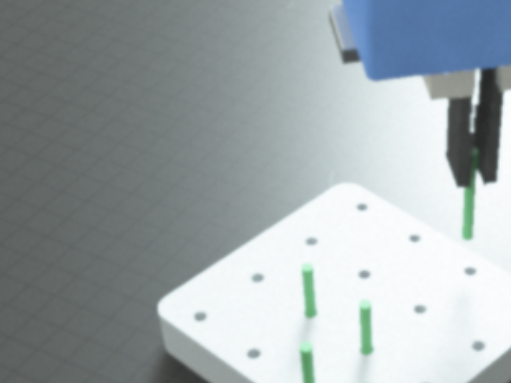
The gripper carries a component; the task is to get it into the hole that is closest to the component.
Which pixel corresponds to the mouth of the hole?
[470, 271]
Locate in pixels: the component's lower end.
[467, 237]
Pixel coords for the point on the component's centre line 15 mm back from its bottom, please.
[469, 202]
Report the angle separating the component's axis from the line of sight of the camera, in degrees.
53°
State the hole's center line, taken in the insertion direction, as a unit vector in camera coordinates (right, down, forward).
[-0.02, 0.71, 0.71]
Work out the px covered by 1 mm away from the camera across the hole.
1.9
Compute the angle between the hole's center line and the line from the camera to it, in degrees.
48°
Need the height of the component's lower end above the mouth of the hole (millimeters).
11 mm
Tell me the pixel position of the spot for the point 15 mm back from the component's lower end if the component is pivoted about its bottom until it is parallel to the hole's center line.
[468, 203]
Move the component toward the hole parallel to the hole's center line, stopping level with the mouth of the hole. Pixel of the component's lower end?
[466, 261]
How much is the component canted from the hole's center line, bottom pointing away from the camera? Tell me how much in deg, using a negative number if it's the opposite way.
-3
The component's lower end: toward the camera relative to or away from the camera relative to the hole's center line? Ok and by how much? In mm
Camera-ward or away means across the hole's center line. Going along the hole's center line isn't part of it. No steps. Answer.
away, 5 mm
